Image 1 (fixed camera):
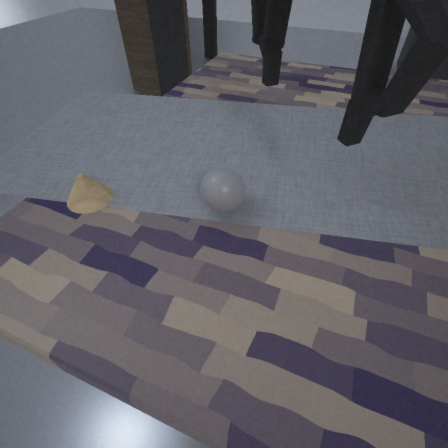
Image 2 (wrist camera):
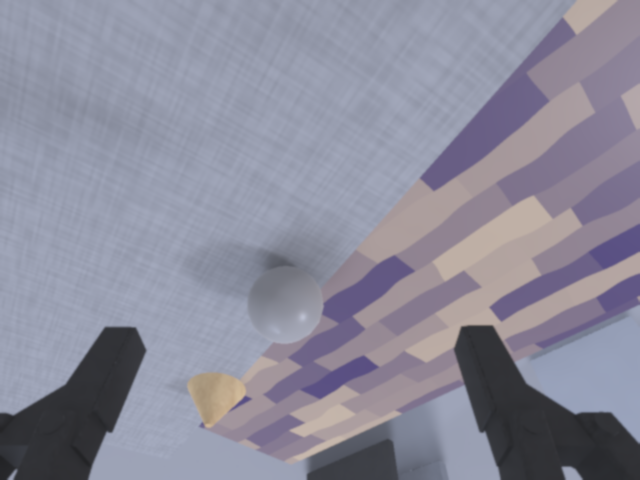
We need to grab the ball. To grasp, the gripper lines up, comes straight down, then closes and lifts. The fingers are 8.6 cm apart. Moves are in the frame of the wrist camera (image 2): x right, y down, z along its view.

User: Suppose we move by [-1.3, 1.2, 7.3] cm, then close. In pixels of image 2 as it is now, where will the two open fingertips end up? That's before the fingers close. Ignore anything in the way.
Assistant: [186, 324] and [373, 323]

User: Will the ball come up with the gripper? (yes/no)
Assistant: no
